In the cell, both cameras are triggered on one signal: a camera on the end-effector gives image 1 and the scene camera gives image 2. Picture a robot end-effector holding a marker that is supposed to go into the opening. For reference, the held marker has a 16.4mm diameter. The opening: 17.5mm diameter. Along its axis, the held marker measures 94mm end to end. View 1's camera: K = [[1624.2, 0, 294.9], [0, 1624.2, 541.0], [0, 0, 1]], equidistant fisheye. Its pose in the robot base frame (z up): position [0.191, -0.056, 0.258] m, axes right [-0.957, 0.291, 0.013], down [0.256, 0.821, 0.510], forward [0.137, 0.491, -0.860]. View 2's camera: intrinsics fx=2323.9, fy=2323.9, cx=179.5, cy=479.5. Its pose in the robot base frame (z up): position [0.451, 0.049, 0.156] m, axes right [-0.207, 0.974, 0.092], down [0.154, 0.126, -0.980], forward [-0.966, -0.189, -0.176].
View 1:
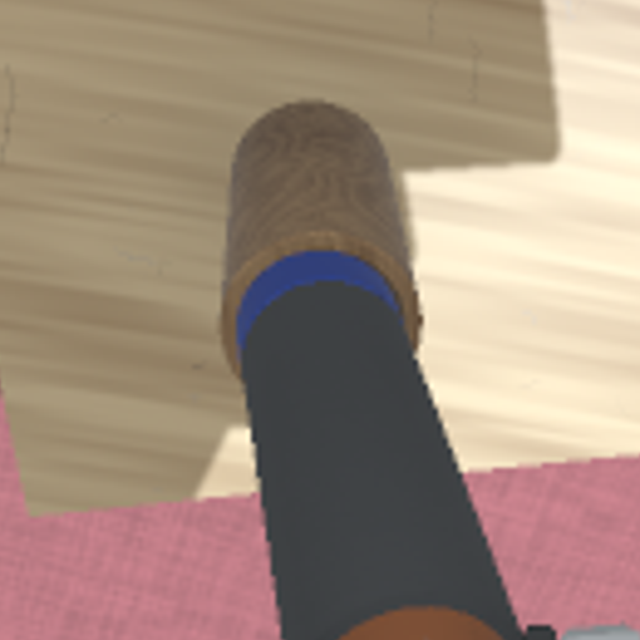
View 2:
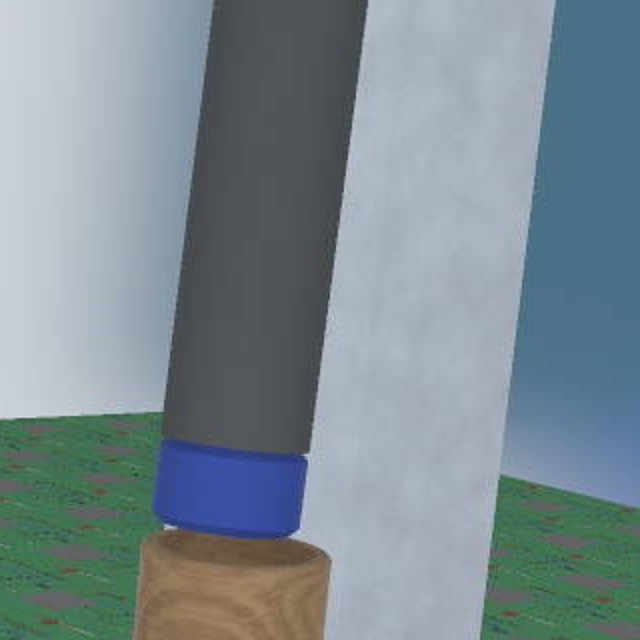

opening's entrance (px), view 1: [321, 328]
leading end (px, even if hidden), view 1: [316, 322]
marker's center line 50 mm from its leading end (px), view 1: [385, 582]
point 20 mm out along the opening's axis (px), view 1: [327, 414]
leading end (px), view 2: [224, 527]
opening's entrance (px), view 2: [237, 547]
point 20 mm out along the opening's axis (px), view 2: [255, 366]
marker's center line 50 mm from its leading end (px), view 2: [282, 66]
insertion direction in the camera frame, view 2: [-0.09, 0.98, 0.18]
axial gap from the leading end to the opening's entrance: 2 mm
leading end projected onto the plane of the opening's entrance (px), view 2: [222, 545]
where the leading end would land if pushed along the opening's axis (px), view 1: [315, 315]

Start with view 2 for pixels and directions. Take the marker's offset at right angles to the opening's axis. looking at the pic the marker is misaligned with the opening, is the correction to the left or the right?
to the right

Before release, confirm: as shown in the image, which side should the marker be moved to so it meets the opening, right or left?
Right

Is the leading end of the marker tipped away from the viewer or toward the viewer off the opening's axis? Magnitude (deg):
toward, 4 degrees

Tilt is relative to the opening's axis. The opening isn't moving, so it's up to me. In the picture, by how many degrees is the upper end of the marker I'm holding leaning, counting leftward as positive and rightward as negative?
-2°

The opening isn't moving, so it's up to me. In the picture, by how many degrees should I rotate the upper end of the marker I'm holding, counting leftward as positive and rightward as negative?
2°

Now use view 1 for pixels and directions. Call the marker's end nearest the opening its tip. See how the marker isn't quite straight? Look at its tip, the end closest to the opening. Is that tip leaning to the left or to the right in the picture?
Left

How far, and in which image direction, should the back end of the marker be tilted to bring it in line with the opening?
4° to the left
